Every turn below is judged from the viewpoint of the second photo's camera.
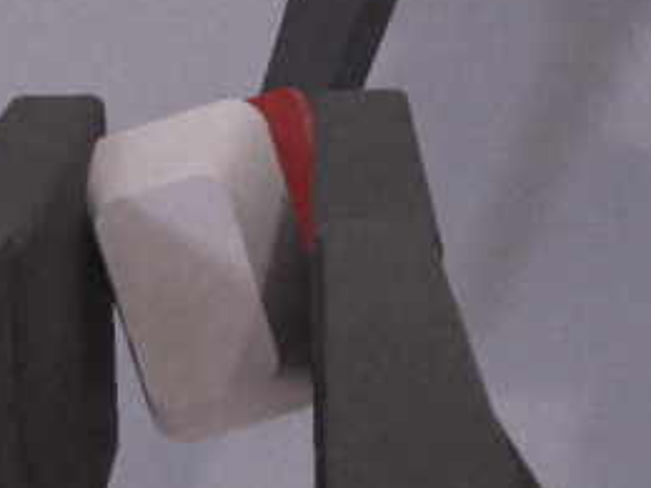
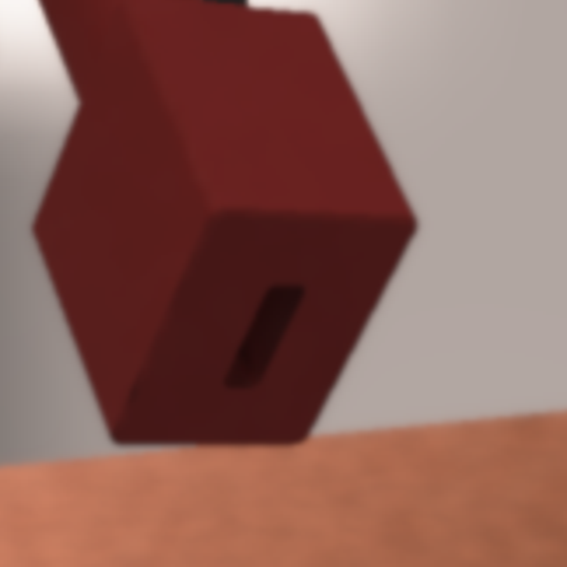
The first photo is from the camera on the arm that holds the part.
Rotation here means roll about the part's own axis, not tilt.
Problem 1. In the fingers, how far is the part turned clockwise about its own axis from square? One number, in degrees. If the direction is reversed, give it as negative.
16.3
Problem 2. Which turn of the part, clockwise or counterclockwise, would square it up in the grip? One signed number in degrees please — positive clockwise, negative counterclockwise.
-16.3
